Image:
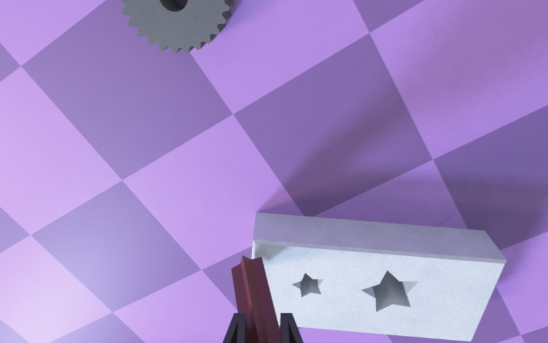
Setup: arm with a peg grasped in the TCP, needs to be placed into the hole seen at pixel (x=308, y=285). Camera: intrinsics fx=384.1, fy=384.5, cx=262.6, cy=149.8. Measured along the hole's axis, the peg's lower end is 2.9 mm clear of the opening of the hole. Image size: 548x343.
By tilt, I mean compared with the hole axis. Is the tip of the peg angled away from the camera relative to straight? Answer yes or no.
no

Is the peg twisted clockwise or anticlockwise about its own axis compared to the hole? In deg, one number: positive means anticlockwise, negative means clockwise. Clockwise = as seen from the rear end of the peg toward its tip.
+4

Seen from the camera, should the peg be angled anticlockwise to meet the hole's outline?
No

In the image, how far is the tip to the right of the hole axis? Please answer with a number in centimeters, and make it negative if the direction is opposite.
-1.7

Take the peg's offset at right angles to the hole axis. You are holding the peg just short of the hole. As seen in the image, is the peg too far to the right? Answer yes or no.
No

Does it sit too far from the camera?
No.

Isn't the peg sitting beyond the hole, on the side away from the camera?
No

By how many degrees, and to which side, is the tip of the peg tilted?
13° to the left

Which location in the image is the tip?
(248, 266)

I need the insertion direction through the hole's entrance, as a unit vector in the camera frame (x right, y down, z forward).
[0.05, -0.43, 0.90]

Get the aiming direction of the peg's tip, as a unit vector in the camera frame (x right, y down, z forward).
[-0.19, -0.50, 0.85]

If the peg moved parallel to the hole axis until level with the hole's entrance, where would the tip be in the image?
(249, 258)
